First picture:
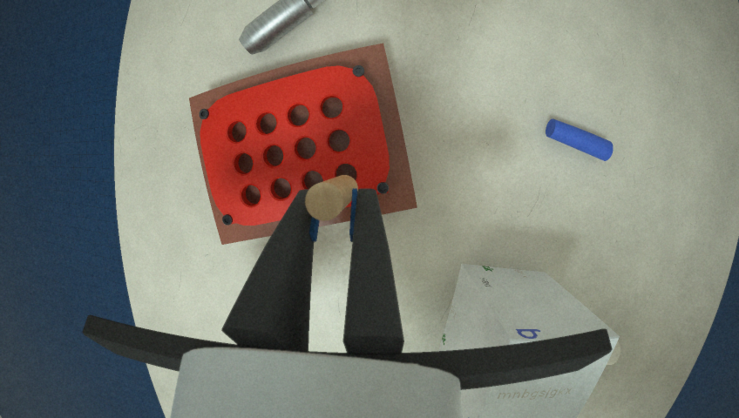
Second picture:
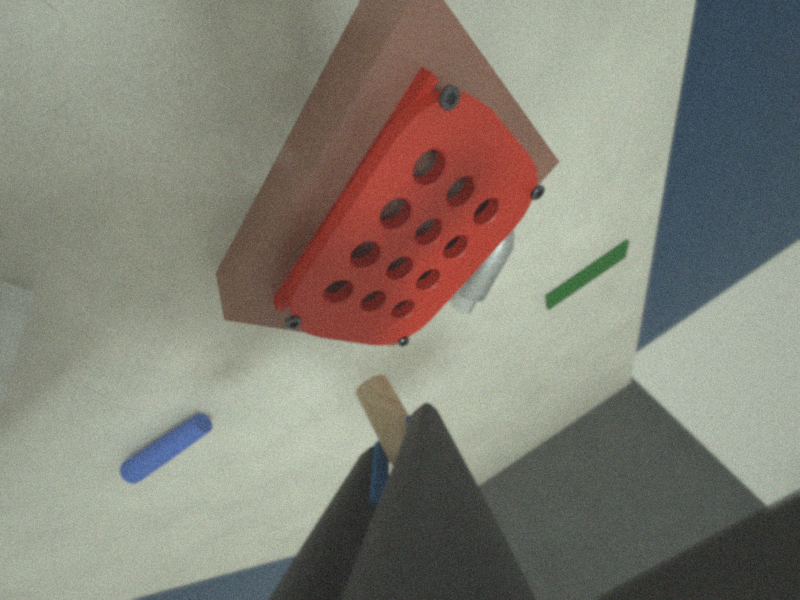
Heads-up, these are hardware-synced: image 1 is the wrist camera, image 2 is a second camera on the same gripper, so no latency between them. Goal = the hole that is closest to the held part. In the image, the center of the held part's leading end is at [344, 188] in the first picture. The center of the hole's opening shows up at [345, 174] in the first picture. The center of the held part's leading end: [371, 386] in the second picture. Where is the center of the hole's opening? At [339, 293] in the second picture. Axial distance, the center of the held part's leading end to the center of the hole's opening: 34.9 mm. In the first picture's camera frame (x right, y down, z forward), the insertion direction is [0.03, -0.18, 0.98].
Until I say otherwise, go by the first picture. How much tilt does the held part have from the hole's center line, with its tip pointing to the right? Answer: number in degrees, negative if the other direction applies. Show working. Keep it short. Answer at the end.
Tip at [344, 188]
30 mm back along its center line: [327, 199]
If it were straight, that would be at [331, 204]
The difference has a component of 4.8 px to the left
At about 3.95 px/mm, that's 4.8 / 3.95 = 1.2 mm
Its back end leans asin(1.2 / 30) = 2° that way, so its tip points to the right
=> 2
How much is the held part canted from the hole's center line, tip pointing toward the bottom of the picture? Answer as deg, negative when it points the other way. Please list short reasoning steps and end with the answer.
Tip at [344, 188]
30 mm back along its center line: [327, 199]
If it were straight, that would be at [331, 204]
The difference has a component of 4.8 px toward the top of the picture
At about 3.95 px/mm, that's 4.8 / 3.95 = 1.2 mm
Its back end leans asin(1.2 / 30) = 2° that way, so its tip points toward the bottom of the picture
=> 2
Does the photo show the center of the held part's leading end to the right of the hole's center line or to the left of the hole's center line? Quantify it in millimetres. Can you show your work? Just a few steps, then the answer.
Tip at [344, 188], hole at [345, 174]
Gap along the axis ≈ 34.9 mm
Pushed straight in, it lands at [352, 178]
Its miss has a component of 7.0 px to the right
Scale that way ≈ 2.24 px/mm
Offset = 7.0 / 2.24 = 3.1 mm
=> right, 3.1 mm
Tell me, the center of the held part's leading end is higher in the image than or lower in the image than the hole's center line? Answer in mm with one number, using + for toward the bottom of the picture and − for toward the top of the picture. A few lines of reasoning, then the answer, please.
Tip at [344, 188], hole at [345, 174]
Gap along the axis ≈ 34.9 mm
Pushed straight in, it lands at [352, 178]
Its miss has a component of 3.2 px toward the bottom of the picture
Scale that way ≈ 2.23 px/mm
Offset = 3.2 / 2.23 = 1.4 mm
=> 1.4
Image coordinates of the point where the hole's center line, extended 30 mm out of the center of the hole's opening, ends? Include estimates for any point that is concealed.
[337, 182]
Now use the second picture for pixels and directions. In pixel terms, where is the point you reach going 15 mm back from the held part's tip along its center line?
[399, 436]
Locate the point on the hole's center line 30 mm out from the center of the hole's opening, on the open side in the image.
[376, 365]
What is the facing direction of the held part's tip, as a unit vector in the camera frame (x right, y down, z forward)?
[-0.48, -0.66, 0.57]
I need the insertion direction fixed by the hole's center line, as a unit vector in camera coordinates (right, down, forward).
[-0.43, -0.68, 0.60]
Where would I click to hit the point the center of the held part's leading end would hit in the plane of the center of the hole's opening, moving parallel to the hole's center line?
[330, 297]
